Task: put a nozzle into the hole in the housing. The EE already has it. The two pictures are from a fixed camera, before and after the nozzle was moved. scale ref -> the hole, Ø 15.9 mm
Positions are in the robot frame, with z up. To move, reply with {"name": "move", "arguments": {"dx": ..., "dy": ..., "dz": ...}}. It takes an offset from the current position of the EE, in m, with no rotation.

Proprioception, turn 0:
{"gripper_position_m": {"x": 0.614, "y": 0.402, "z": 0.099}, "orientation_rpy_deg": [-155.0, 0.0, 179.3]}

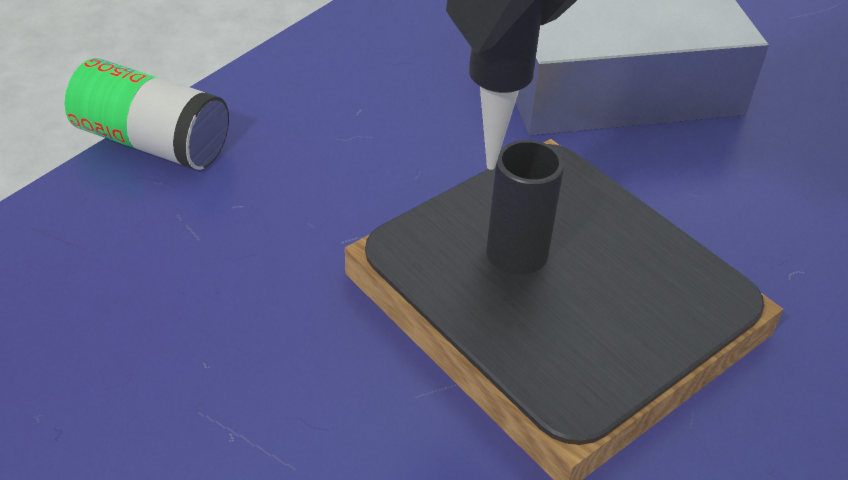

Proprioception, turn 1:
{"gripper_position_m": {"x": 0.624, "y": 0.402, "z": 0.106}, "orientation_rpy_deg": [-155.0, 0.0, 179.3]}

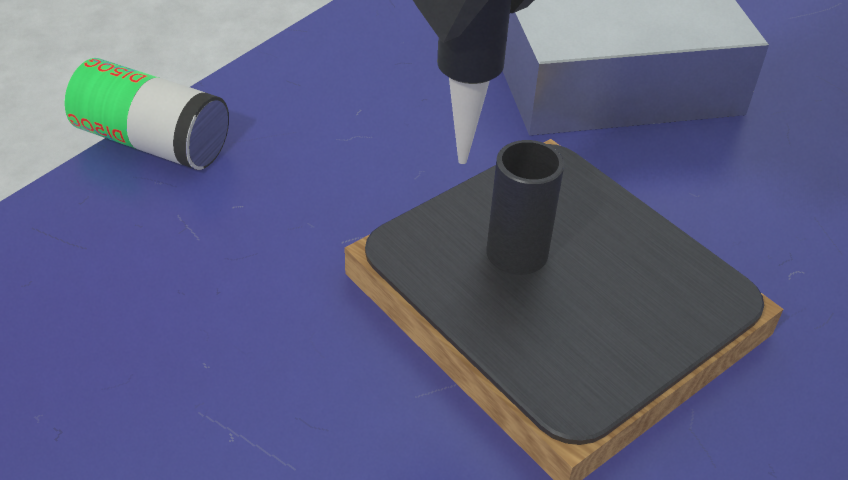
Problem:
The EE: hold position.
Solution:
{"name": "move", "arguments": {"dx": 0.000, "dy": 0.000, "dz": 0.000}}
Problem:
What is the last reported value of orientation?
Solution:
[-155.0, 0.0, 179.3]
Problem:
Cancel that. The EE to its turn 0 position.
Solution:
{"name": "move", "arguments": {"dx": -0.010, "dy": 0.000, "dz": -0.007}}
